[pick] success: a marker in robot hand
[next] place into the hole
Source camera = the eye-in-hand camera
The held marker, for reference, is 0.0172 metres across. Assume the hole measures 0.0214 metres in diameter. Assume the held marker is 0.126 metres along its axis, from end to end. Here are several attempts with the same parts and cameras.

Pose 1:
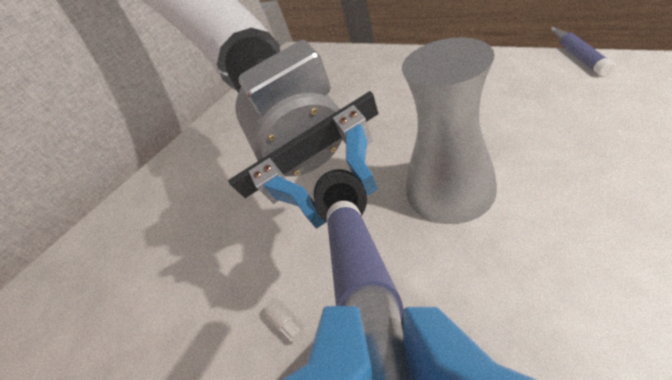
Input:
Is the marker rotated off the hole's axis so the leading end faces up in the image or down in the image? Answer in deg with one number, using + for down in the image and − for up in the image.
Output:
-5
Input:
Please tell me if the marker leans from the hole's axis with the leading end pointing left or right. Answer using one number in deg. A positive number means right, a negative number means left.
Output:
-1

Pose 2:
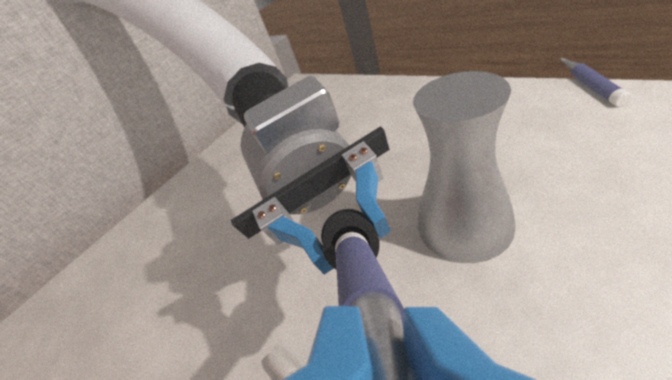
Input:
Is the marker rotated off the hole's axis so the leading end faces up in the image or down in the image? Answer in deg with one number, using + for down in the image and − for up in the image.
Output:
0
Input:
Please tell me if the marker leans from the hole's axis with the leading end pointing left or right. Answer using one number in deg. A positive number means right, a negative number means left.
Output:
0

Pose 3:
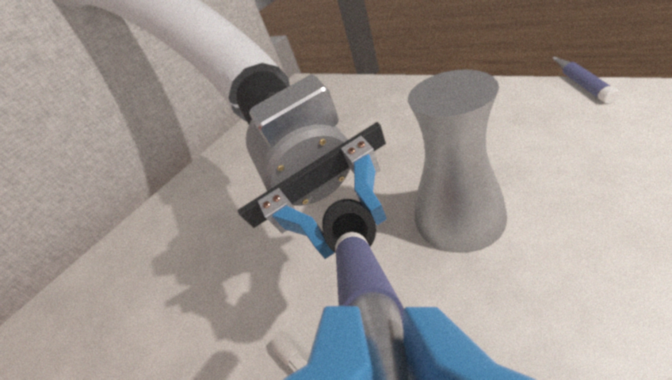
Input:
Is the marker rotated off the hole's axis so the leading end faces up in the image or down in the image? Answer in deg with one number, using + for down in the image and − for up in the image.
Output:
0
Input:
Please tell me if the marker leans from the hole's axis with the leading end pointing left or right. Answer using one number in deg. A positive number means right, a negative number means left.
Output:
0

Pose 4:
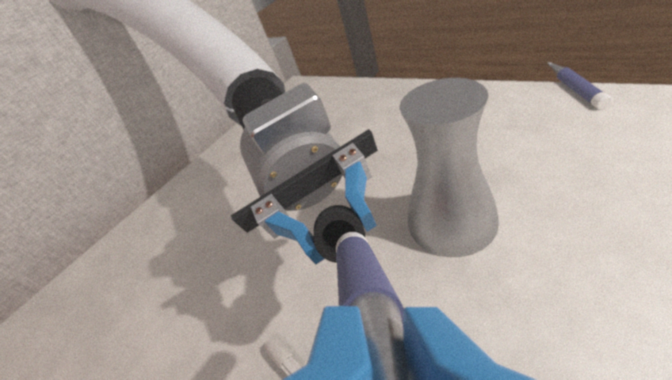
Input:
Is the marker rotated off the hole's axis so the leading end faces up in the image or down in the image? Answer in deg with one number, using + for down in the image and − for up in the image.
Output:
0
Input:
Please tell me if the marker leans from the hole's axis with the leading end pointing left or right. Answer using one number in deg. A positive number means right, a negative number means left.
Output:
0

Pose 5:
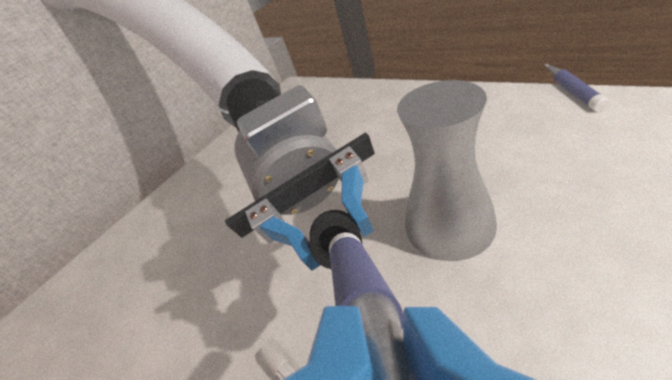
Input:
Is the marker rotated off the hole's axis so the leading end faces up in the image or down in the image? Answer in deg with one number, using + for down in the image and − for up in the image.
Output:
0
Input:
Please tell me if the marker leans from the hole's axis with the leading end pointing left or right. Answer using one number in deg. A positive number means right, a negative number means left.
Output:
-1

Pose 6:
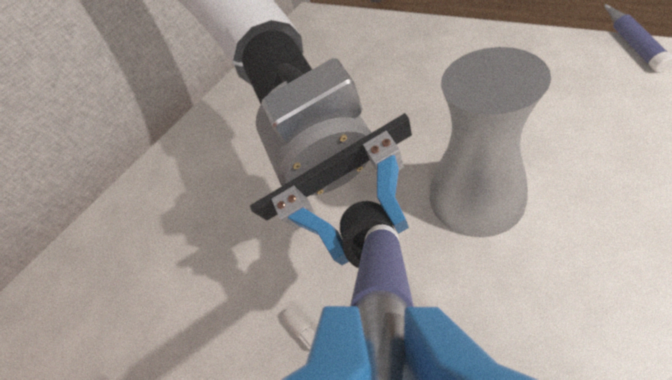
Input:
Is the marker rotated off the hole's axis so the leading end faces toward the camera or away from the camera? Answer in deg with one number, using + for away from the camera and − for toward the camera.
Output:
+12
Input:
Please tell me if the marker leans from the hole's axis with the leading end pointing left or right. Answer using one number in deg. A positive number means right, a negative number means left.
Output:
+5
